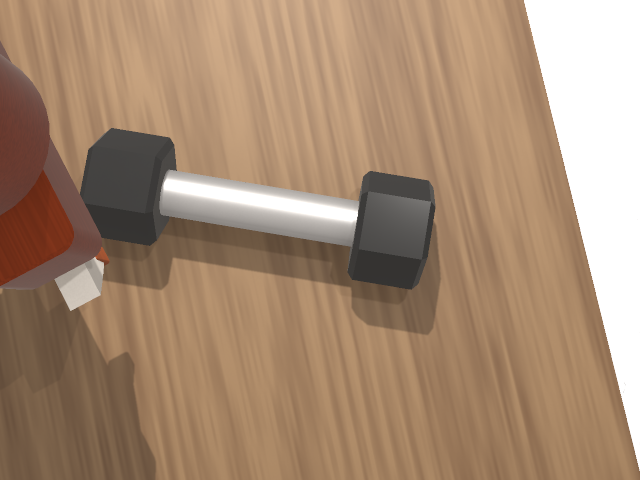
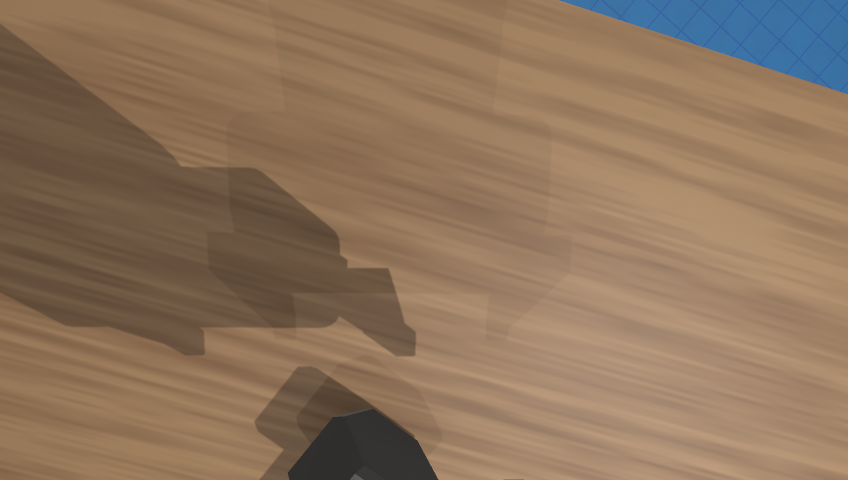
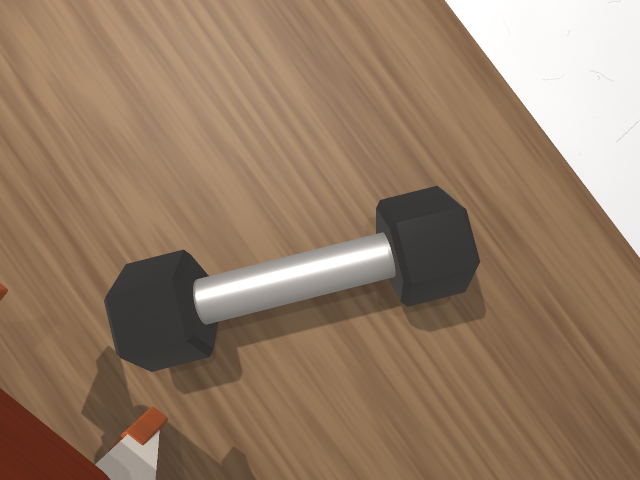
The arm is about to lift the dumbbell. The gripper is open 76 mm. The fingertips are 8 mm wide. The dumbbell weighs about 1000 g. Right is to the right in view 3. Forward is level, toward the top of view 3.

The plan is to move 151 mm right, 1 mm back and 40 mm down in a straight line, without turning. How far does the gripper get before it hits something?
About 66 mm
